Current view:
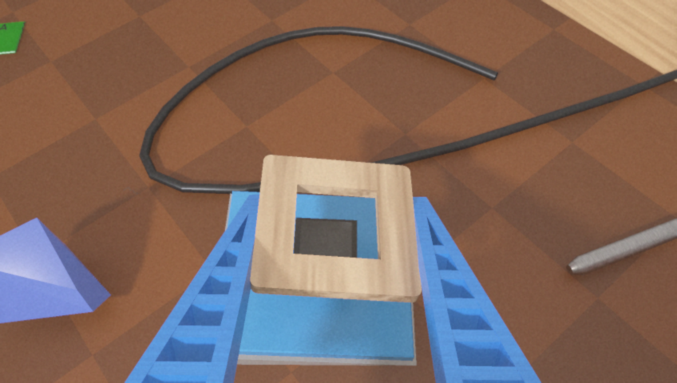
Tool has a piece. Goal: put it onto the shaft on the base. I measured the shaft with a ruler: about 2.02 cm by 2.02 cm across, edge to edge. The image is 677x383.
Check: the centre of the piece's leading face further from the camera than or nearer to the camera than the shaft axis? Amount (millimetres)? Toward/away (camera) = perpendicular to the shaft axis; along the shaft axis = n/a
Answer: further, 0.6 mm
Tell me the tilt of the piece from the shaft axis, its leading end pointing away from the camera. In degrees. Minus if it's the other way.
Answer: -5.1
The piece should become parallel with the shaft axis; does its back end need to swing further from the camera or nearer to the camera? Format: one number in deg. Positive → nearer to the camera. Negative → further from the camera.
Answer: 5.1
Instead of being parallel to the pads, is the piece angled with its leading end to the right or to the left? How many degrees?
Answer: left, 6.3°
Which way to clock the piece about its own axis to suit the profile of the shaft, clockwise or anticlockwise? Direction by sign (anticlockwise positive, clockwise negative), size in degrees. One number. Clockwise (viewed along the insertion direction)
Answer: -0.4
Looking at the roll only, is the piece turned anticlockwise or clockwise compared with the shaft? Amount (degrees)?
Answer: anticlockwise, 0.4°
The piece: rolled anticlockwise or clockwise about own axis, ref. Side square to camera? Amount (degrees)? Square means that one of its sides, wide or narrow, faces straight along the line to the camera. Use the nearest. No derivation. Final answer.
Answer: anticlockwise, 9.3°
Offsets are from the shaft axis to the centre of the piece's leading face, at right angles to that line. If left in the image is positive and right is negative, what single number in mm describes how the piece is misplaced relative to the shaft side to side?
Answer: -2.6 mm
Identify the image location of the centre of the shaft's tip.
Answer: [325, 243]
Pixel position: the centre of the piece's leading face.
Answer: [335, 228]
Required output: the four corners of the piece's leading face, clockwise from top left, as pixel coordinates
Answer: [264, 162], [406, 174], [418, 303], [249, 293]
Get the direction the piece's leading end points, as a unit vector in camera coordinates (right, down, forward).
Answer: [-0.12, 0.61, 0.78]
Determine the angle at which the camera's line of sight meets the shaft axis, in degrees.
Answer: 27.9°
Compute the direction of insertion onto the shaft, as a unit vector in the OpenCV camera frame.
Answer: [-0.06, 0.54, 0.84]
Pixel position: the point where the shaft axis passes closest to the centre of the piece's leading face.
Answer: [327, 228]
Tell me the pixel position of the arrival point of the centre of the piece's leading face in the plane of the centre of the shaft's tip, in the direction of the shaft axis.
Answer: [334, 242]
